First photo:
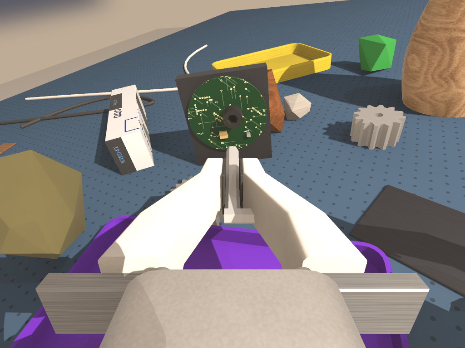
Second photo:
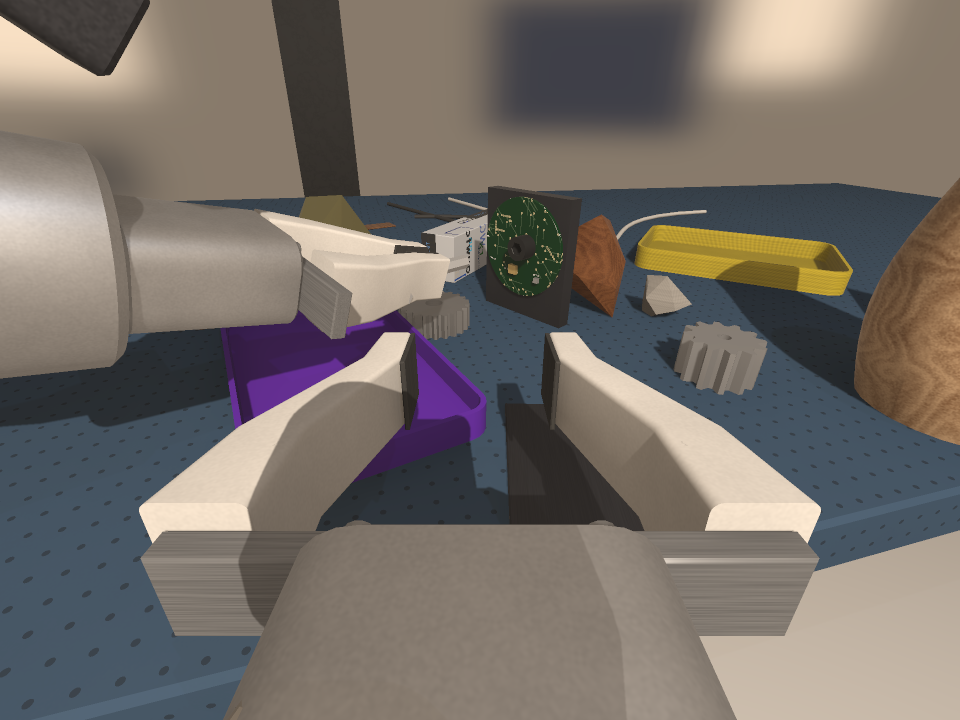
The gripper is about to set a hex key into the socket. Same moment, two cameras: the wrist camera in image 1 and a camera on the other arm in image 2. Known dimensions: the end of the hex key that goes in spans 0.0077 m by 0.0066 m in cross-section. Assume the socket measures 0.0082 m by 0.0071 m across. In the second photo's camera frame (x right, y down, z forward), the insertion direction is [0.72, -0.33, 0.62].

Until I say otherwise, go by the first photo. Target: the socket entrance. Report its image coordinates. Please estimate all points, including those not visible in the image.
(232, 119)

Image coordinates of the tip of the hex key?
(232, 150)

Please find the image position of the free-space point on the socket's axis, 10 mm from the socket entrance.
(232, 125)

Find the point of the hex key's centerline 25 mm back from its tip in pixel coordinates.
(232, 174)

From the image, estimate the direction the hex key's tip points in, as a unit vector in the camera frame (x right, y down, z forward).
[0.00, -0.62, 0.78]

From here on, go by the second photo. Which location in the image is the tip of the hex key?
(465, 261)

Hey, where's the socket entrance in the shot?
(516, 249)

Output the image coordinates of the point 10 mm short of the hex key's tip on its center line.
(452, 264)

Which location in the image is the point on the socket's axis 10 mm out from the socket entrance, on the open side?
(505, 252)

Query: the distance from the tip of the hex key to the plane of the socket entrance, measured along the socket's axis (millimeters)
43.9

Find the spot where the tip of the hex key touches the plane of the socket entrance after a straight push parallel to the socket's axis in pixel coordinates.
(516, 248)

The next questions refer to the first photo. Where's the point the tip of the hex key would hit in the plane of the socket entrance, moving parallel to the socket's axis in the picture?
(232, 118)

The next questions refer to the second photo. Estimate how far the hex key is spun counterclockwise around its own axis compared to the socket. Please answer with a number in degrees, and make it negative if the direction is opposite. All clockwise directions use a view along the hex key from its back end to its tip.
-8

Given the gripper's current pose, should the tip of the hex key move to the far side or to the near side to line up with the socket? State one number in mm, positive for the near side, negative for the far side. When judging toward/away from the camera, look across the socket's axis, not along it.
-0.2
